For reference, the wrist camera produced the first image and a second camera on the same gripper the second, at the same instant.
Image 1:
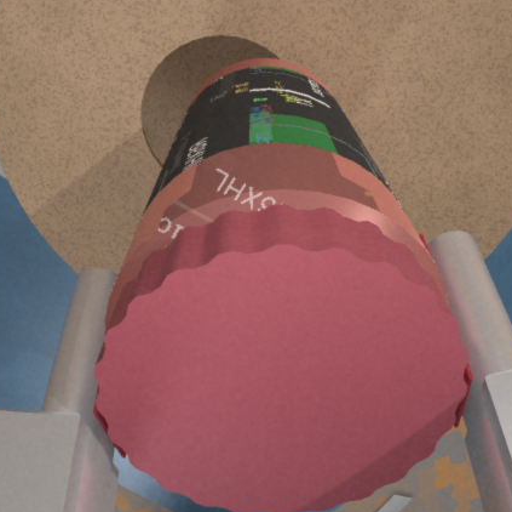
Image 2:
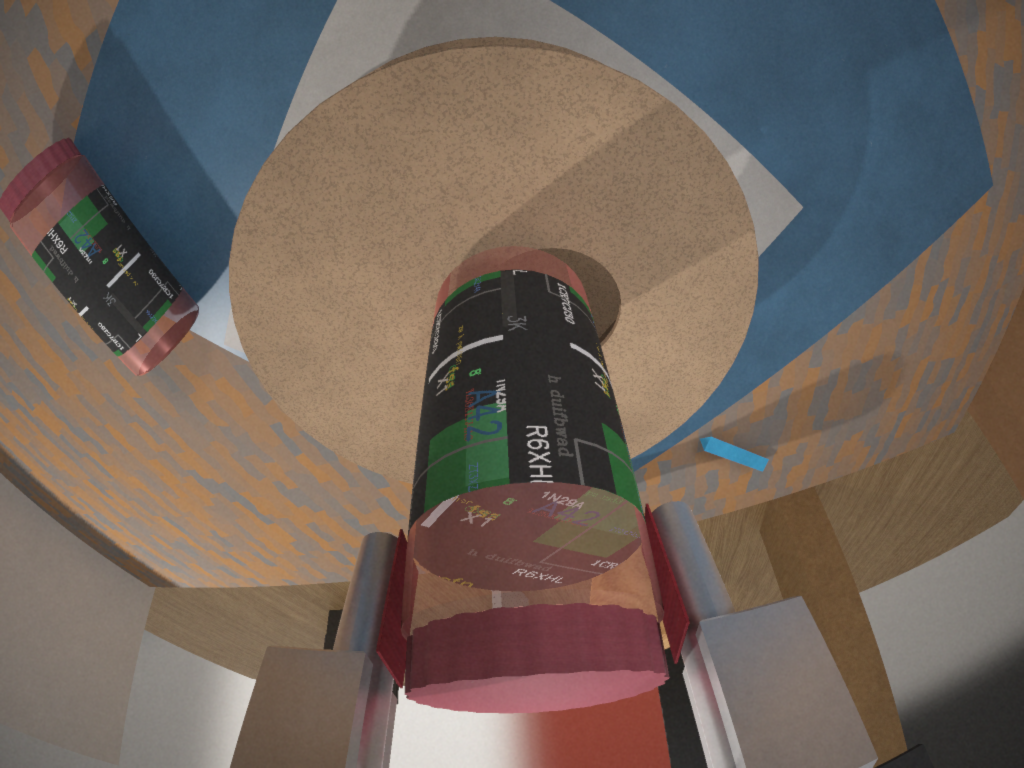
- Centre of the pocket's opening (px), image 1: [222, 118]
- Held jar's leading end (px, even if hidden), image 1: [263, 137]
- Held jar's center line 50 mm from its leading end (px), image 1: [267, 192]
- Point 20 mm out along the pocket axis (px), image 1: [218, 134]
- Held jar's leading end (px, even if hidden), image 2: [511, 310]
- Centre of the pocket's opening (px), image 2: [548, 314]
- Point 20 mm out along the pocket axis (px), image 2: [554, 347]
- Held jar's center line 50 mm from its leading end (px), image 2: [518, 409]
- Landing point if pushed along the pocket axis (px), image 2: [510, 303]
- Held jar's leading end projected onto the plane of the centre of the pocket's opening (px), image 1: [263, 133]
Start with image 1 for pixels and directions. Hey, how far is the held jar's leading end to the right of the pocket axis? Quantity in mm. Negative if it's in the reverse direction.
15.0
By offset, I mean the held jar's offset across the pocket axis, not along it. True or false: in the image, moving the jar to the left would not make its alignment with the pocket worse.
True
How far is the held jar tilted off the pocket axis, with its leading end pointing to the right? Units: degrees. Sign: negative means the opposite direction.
-1
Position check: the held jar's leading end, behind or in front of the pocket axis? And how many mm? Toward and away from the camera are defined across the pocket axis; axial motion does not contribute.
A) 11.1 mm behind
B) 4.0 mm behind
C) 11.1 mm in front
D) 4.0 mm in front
B
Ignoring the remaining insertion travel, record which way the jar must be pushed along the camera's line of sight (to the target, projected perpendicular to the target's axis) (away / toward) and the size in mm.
Toward, 4.0 mm
